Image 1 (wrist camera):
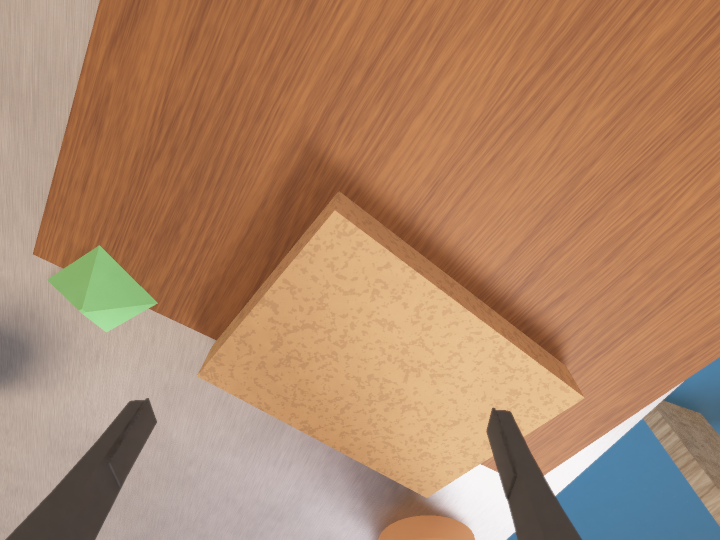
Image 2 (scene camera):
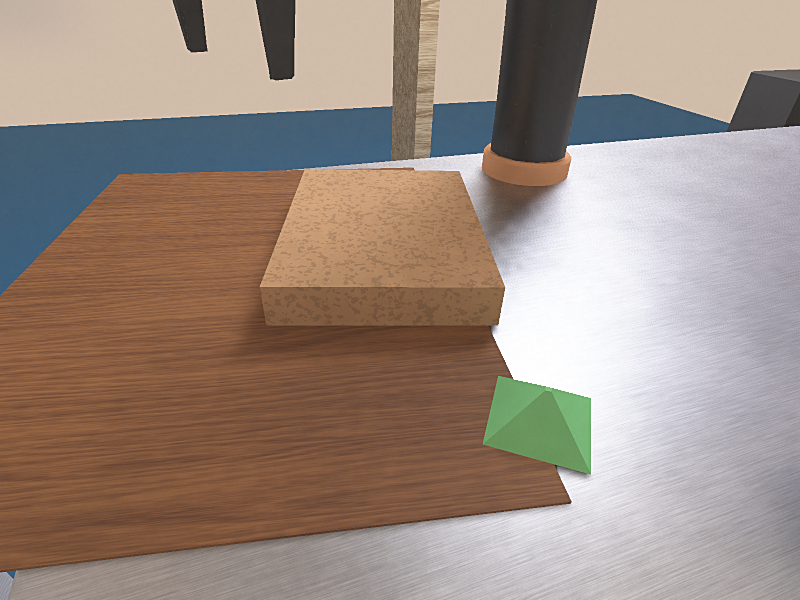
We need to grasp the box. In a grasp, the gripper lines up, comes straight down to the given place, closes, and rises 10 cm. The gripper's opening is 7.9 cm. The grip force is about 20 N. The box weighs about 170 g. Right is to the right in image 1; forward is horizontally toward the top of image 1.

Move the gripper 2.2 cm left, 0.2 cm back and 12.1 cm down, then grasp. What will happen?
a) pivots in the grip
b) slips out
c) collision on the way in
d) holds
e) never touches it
b

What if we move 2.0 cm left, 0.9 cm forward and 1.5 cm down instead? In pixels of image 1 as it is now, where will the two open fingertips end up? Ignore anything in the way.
(94, 339) and (399, 347)

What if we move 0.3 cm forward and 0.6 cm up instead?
(137, 421) and (497, 432)
